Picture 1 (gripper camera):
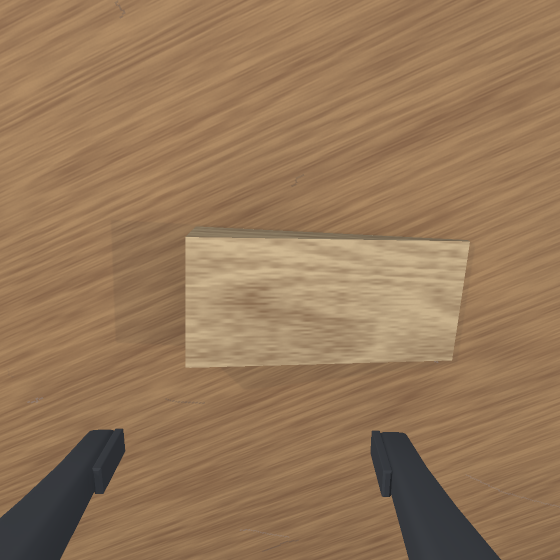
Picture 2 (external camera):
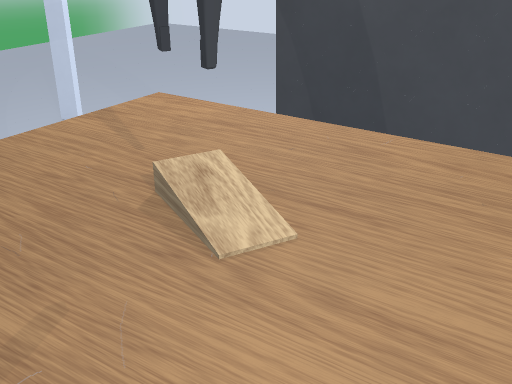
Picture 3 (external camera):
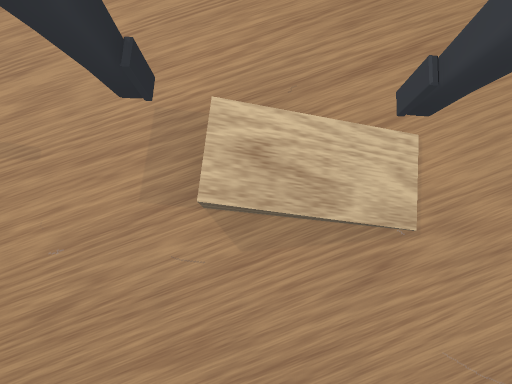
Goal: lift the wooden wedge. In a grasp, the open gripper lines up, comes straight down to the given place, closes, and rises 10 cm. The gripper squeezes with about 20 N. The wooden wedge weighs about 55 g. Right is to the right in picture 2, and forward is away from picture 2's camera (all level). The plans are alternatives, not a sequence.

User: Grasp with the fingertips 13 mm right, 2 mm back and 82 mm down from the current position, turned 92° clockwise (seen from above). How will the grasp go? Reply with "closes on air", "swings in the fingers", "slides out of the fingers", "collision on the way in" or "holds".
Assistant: closes on air

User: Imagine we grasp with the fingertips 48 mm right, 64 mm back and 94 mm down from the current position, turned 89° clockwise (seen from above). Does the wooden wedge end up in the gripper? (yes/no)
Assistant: no

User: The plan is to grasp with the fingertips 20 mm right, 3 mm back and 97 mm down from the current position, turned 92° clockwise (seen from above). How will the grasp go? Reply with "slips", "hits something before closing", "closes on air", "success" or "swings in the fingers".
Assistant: hits something before closing

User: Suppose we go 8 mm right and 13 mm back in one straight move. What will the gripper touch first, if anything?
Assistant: Nothing

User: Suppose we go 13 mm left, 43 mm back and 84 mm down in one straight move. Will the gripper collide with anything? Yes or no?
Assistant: No

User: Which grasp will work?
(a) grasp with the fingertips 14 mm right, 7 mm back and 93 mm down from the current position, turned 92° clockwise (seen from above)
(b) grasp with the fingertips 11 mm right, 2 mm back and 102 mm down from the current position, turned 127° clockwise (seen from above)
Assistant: (a)

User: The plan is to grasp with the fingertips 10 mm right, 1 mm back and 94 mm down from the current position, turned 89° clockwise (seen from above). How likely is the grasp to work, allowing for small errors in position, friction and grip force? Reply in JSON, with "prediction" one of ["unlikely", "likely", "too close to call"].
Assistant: {"prediction": "likely"}

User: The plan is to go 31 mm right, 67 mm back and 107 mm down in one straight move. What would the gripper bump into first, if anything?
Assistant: The wooden wedge

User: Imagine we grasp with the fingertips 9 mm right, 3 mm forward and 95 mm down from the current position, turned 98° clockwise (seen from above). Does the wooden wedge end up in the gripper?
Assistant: Yes.

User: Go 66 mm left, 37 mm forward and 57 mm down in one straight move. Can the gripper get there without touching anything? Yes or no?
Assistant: Yes

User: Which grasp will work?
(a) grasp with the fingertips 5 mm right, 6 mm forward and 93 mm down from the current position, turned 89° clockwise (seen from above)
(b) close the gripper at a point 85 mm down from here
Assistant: (a)

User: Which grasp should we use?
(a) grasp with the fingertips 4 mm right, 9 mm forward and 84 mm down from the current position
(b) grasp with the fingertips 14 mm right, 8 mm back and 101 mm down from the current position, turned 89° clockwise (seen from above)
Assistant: (b)

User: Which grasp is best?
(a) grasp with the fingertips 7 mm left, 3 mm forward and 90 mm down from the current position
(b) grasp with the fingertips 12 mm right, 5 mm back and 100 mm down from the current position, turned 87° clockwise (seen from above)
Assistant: (b)
